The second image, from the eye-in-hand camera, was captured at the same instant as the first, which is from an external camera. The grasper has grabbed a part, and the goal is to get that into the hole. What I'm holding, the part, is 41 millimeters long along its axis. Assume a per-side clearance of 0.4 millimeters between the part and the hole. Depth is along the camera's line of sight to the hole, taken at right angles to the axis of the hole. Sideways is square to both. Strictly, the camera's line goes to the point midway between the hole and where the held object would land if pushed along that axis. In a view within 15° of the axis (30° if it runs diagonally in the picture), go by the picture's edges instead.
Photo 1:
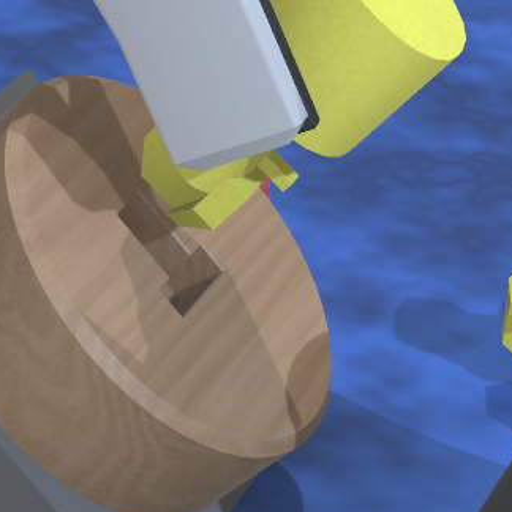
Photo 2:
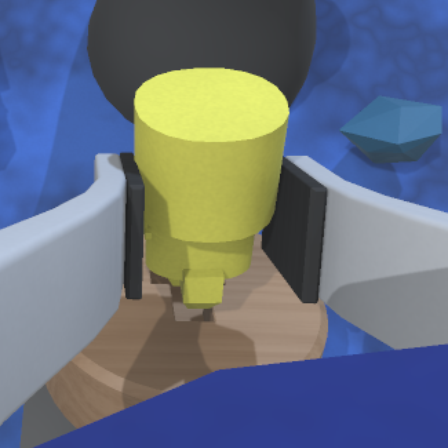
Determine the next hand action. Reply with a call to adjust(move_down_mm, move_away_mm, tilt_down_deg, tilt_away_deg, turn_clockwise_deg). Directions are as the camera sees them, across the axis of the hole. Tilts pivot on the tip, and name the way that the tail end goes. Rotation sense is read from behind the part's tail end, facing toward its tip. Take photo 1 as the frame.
adjust(5.6, 0.2, 4, -2, 0)
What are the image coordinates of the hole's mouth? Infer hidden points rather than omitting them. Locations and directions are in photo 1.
[166, 248]
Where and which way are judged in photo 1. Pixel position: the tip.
[166, 192]
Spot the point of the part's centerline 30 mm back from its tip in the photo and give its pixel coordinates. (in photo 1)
[330, 43]
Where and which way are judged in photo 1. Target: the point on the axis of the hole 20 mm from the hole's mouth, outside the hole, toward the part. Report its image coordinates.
[277, 164]
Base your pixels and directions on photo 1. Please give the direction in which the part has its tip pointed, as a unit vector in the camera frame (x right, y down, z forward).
[-0.65, 0.56, 0.51]
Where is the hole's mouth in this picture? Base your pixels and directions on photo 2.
[190, 293]
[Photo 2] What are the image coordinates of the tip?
[195, 293]
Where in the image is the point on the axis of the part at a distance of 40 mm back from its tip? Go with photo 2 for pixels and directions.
[208, 109]
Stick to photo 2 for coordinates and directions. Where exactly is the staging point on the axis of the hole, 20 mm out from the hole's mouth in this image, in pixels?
[199, 210]
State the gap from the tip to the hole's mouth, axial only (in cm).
0.52 cm
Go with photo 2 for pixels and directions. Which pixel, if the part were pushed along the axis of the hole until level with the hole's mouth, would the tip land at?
[192, 313]
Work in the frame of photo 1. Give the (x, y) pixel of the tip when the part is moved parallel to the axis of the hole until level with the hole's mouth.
[138, 214]
